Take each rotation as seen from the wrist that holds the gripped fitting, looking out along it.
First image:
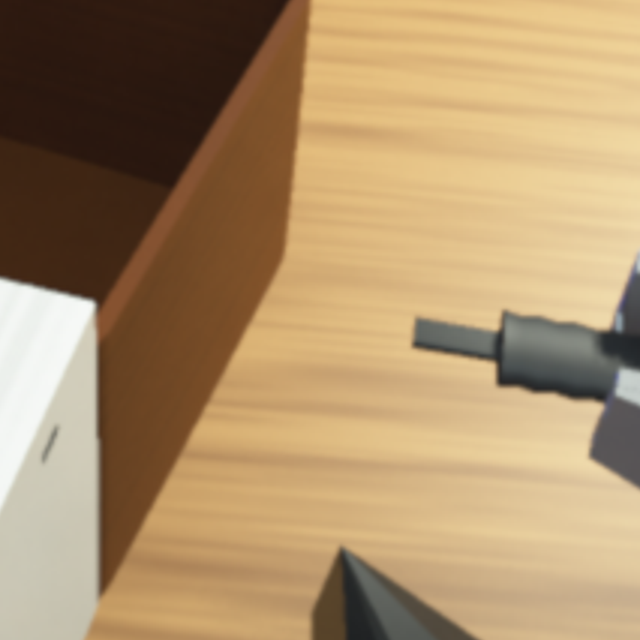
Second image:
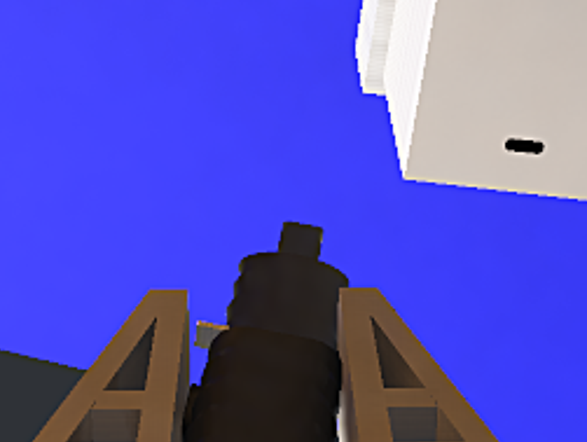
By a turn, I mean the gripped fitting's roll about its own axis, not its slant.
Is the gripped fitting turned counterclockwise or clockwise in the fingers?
clockwise
